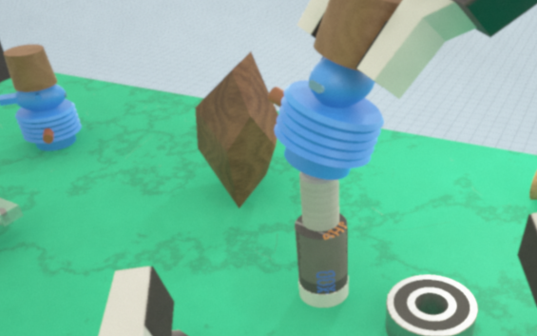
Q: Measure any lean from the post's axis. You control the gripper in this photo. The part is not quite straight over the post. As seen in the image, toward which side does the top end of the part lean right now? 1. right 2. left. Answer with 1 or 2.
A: 1

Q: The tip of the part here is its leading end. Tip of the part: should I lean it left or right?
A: Right.

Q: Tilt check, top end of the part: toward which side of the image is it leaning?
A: Right

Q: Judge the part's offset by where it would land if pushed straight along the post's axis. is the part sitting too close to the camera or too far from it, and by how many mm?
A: too close to the camera, 3.3 mm

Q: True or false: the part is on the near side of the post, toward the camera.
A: True
